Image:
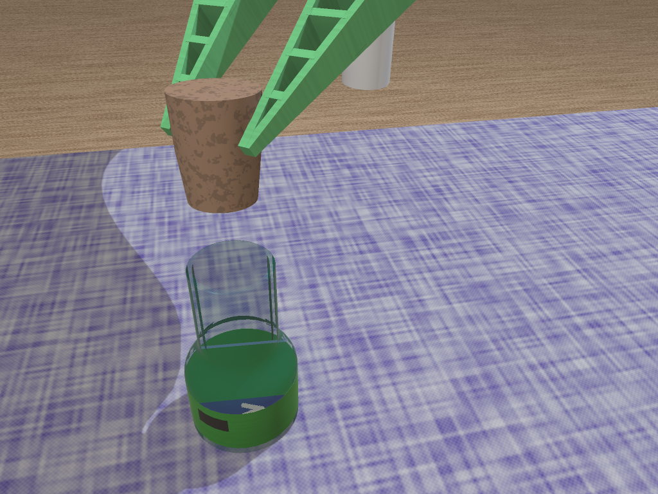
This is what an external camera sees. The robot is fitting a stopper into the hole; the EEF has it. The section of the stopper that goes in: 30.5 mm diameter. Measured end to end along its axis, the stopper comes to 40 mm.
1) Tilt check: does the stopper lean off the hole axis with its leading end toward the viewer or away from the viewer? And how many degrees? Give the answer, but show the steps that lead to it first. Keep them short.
If it were straight, the stopper would be seen about 60° from end-on
It's seen about 66° from end-on
Its back end leans 66 - 60 = 6° away from the viewer, so its leading end points toward the viewer
Final answer: toward, 6°
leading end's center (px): [223, 198]
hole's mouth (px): [231, 265]
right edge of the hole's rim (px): [269, 260]
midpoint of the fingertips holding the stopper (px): [206, 141]
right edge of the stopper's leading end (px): [257, 195]
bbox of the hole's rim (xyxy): [191, 242, 269, 289]
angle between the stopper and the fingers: 51°
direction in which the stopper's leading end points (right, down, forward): [-0.02, 0.87, 0.49]
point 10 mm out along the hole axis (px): [228, 245]
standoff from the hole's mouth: 31.8 mm
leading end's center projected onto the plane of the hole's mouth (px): [230, 265]
